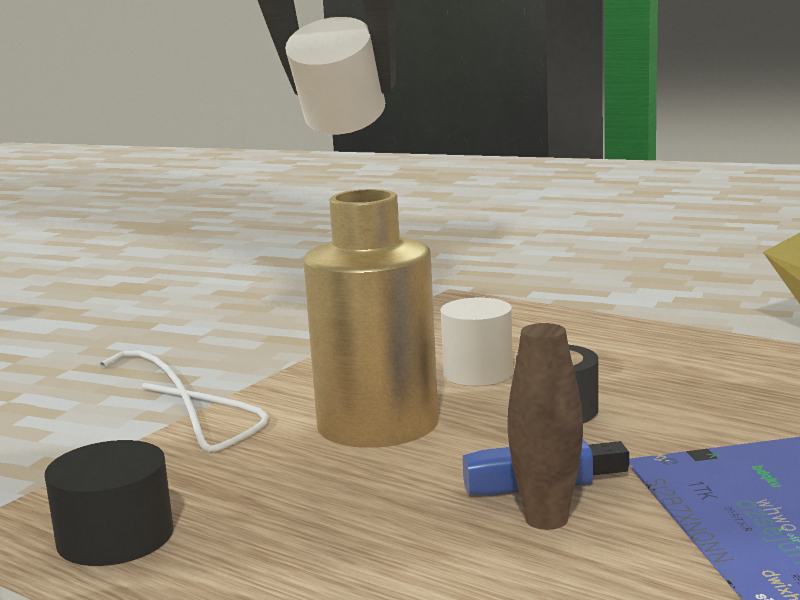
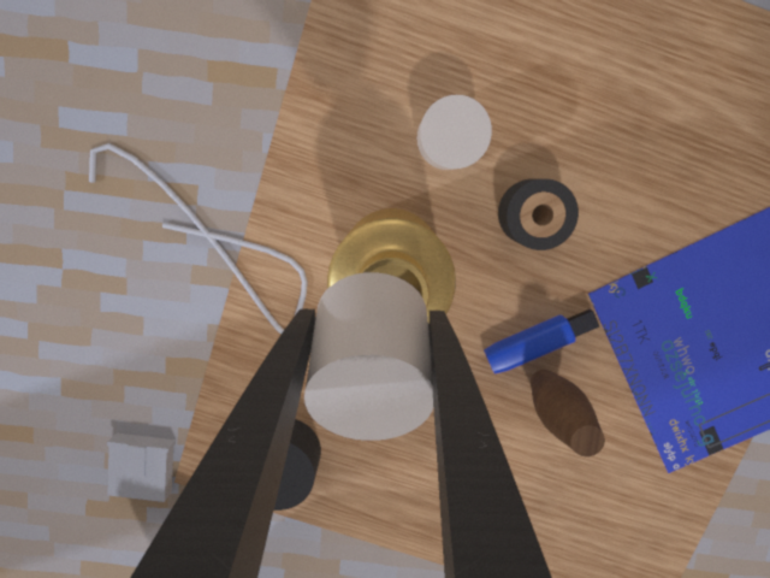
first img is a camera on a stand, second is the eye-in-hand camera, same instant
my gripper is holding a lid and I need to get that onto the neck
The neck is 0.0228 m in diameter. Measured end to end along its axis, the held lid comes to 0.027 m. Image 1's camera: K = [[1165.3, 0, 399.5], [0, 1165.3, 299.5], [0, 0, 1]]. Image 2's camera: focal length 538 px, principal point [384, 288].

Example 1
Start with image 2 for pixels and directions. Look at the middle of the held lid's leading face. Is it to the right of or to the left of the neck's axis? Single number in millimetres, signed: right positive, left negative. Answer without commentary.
-4.7
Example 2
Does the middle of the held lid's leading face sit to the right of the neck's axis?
no
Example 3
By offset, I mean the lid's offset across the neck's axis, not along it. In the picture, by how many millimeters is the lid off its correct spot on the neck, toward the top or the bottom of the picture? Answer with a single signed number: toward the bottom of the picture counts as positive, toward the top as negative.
-1.0 mm
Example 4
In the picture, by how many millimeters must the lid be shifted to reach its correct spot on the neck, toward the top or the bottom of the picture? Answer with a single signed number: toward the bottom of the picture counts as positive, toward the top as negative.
+1.0 mm
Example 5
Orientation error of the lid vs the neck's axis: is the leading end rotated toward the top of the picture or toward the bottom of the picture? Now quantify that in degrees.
27.1° up
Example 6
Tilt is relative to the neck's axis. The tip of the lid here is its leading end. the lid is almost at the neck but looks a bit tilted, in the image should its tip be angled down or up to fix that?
its tip should be angled down.
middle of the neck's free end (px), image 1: [363, 196]
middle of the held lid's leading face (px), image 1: [344, 110]
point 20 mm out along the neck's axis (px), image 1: [359, 136]
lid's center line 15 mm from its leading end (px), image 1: [335, 71]
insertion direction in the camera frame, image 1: [0.05, 0.95, 0.30]
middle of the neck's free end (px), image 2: [391, 295]
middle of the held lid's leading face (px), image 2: [372, 315]
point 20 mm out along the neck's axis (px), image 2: [391, 311]
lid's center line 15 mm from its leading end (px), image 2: [370, 360]
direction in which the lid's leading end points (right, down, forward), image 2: [0.00, -0.62, 0.78]
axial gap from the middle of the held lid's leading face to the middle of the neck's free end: 28.6 mm
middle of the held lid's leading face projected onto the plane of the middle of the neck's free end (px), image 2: [375, 292]
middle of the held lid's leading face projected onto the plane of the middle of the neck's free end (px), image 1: [350, 195]
